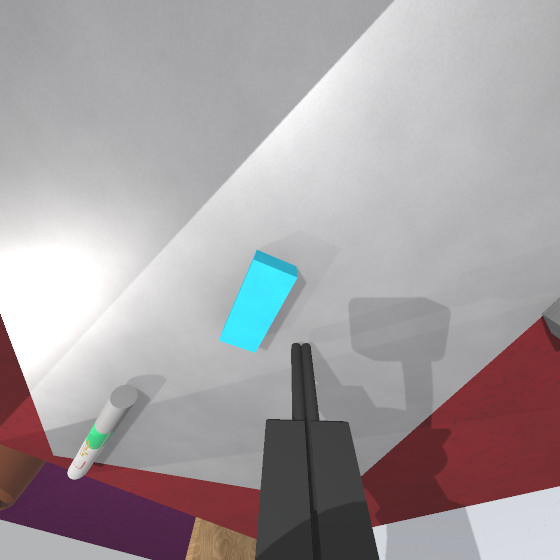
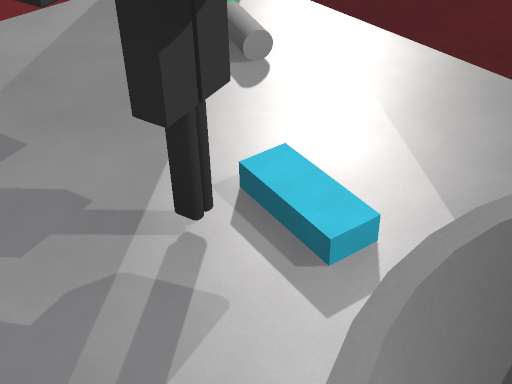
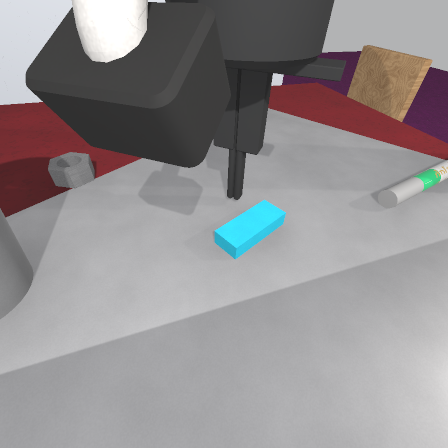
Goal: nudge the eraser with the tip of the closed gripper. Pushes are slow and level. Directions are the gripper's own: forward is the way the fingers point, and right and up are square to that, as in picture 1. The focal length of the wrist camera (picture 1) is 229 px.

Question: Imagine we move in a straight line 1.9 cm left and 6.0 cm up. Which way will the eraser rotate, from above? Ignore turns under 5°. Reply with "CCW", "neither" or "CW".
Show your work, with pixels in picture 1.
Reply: The push goes from [300, 348] to [265, 253].
In picture 1, it goes mostly up.
The center of mass is at [255, 305].
The push's line passes right of the center of mass.
Pushing up, right of the center of mass, turns it counterclockwise.
Answer: CCW
